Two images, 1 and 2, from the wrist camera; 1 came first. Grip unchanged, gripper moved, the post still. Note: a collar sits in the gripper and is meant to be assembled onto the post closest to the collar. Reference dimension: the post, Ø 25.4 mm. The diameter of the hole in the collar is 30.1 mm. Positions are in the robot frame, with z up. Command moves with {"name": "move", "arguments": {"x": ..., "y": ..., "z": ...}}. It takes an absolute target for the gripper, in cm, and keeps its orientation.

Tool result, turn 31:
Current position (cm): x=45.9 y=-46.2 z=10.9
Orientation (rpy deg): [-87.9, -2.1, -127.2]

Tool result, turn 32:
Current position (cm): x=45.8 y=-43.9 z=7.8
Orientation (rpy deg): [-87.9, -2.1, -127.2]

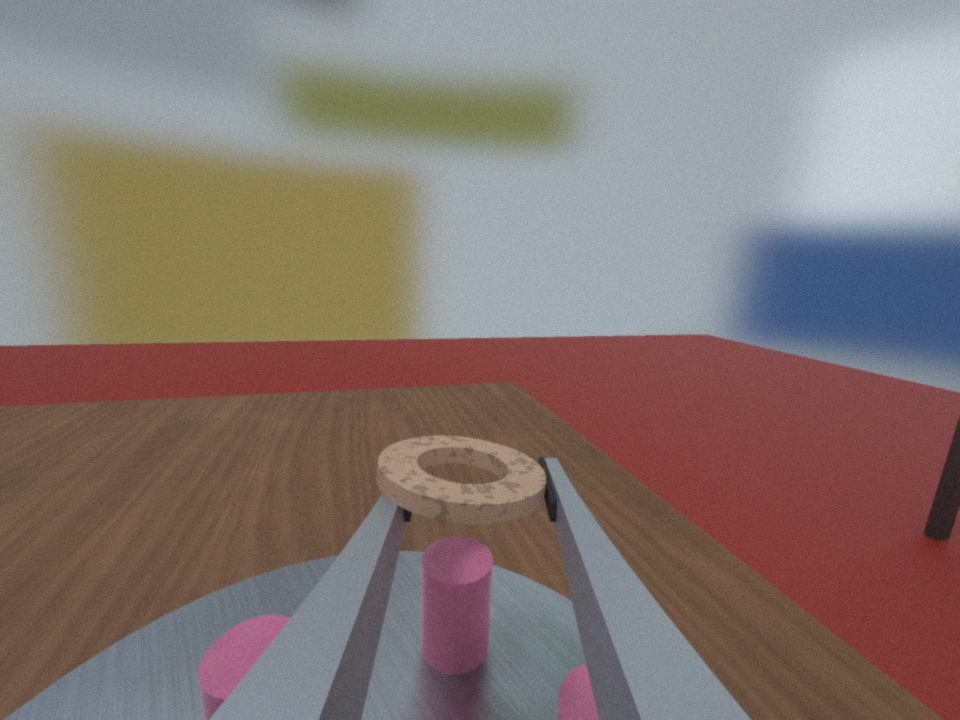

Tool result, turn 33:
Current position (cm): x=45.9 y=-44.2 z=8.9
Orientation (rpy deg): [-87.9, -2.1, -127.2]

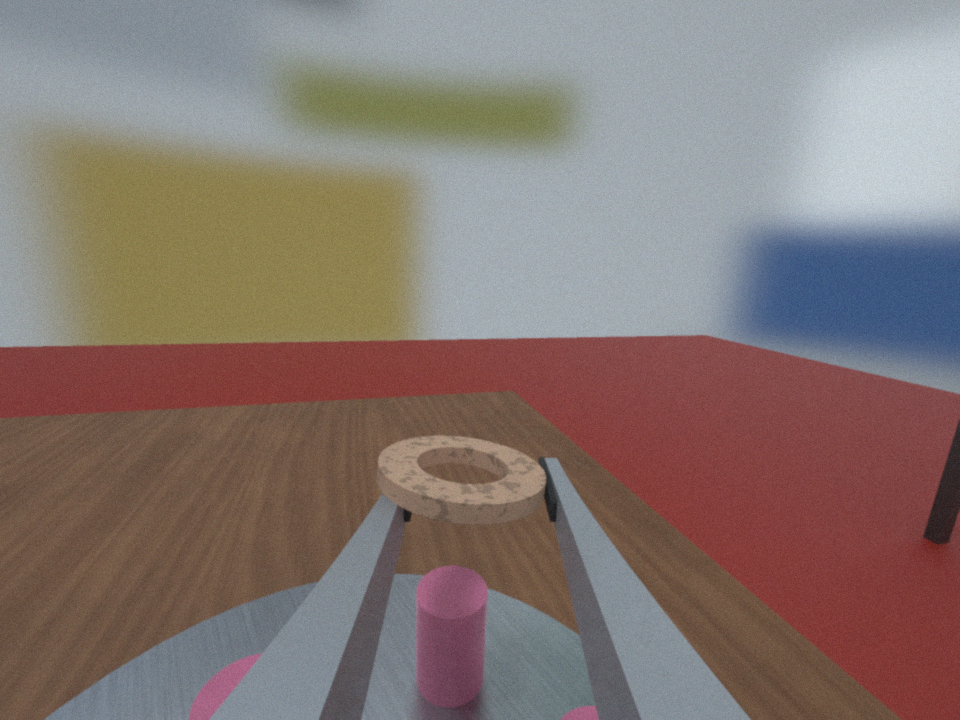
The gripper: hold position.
{"name": "move", "arguments": {"x": 45.9, "y": -44.2, "z": 8.9}}
